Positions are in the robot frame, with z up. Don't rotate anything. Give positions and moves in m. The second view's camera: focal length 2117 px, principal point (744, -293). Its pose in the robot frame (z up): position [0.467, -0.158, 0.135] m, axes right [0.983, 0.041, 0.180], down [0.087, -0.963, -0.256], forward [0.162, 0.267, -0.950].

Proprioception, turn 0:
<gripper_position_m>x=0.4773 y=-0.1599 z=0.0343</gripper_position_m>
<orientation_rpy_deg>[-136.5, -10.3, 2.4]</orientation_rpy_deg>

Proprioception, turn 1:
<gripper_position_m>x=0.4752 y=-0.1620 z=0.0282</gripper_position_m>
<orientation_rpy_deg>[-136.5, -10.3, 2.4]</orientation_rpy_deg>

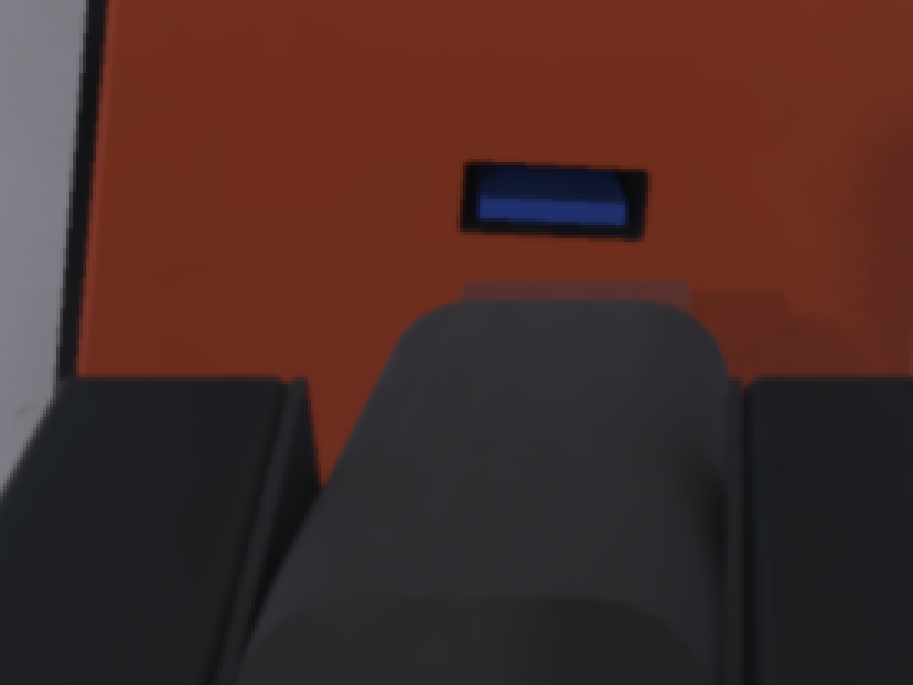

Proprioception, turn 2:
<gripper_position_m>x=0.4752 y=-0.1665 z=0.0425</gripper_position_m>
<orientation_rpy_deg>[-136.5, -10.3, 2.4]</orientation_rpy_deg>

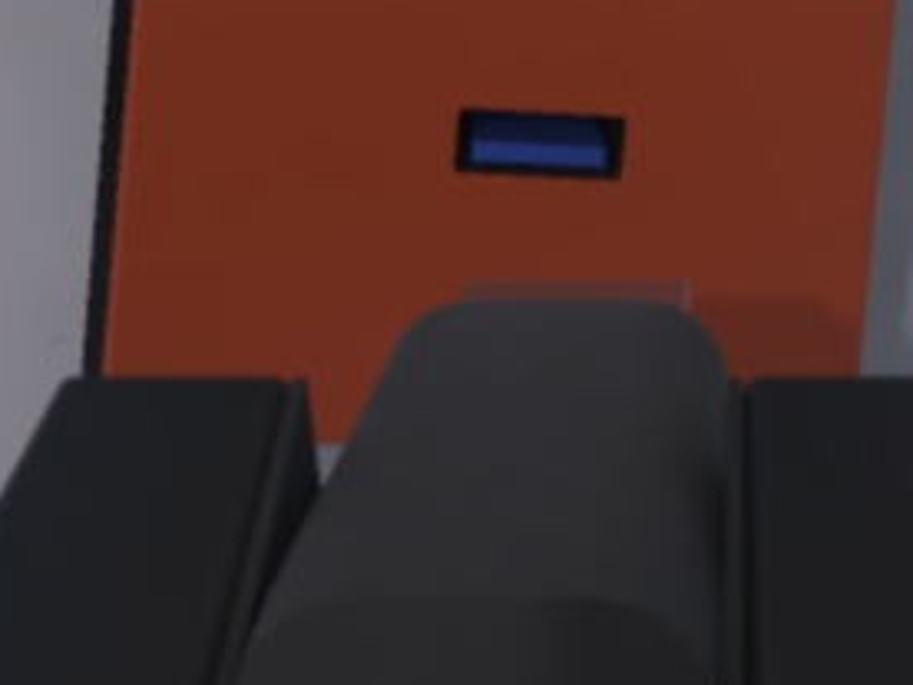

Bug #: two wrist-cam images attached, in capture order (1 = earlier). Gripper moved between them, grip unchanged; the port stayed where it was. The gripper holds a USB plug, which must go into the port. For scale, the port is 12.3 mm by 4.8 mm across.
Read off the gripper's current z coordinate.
0.0425
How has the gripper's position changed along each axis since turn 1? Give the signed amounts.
x=0.0000 y=-0.0045 z=0.0143
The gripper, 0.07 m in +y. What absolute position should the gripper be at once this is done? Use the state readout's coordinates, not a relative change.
x=0.4752 y=-0.0965 z=0.0425
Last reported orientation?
[-136.5, -10.3, 2.4]
